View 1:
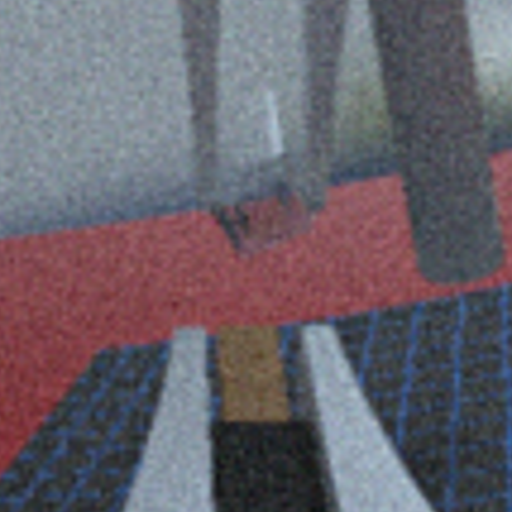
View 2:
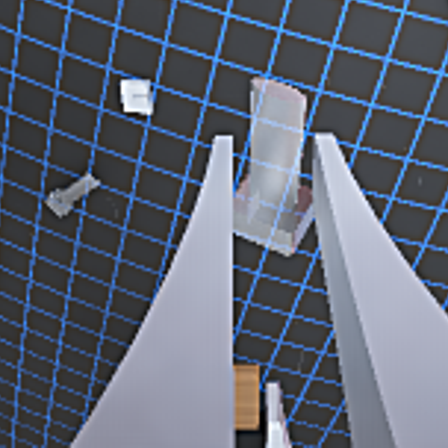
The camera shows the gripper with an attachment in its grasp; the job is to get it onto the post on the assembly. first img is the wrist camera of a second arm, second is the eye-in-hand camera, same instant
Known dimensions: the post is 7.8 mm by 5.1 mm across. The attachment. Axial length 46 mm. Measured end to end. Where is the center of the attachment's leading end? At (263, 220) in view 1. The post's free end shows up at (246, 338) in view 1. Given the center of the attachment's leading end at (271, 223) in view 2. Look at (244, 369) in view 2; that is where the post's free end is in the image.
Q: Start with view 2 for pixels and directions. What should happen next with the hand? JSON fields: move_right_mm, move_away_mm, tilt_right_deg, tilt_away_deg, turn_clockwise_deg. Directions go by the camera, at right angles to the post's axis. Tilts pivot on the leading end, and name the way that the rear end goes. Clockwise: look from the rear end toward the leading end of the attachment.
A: {"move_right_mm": -5.6, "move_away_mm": -3.9, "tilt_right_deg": -1, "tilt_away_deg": 11, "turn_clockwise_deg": -28}

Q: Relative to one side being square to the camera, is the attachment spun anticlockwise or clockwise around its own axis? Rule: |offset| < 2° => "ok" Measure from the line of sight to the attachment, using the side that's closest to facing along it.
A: Clockwise

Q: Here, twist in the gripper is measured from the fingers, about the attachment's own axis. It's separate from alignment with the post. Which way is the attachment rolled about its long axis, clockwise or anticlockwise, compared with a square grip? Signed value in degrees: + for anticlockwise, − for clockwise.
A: -28
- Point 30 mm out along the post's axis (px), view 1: (237, 255)
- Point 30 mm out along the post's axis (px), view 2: (244, 303)
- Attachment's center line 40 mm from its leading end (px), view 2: (277, 110)
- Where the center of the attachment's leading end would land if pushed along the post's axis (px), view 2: (266, 358)
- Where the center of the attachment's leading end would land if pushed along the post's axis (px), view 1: (286, 360)

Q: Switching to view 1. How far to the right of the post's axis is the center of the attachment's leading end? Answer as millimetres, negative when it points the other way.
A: 5.1

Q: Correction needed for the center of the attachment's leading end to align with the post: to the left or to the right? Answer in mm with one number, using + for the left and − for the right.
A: 5.1
